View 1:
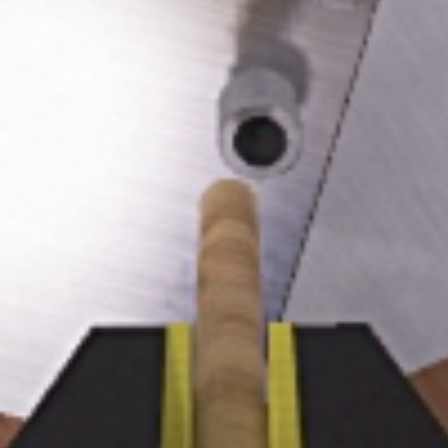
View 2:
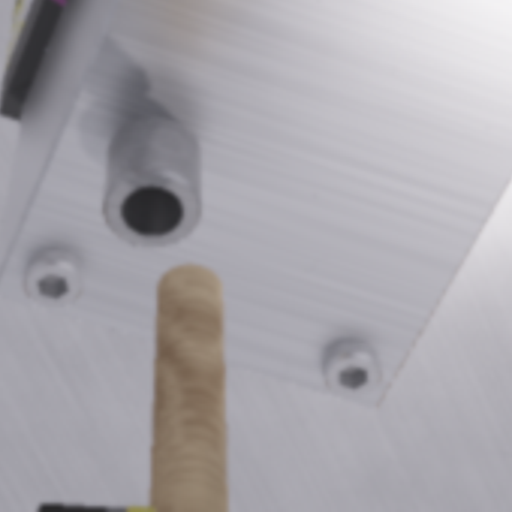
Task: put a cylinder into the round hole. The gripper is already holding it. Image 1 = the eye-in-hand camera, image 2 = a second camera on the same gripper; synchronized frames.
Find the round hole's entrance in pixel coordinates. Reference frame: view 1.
(260, 141)

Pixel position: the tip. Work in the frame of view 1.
(228, 201)

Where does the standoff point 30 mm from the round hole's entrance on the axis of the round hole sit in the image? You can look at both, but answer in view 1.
(270, 309)

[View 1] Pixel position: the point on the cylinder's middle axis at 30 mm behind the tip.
(230, 404)

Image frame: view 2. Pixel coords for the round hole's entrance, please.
(152, 211)

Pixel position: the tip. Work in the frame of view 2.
(190, 284)

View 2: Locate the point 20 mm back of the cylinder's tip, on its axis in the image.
(189, 473)

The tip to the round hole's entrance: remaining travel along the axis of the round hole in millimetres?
11 mm

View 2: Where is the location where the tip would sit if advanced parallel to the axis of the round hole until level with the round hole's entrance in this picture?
(190, 205)

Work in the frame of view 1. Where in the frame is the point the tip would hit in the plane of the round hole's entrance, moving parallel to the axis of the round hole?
(228, 151)

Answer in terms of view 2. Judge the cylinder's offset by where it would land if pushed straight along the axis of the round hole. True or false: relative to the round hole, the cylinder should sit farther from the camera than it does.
True

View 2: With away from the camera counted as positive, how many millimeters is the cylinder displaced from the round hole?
-1 mm

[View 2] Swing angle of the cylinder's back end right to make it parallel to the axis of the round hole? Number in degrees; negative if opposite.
0.0

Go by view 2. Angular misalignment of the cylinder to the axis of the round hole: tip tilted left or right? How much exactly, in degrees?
0.0°
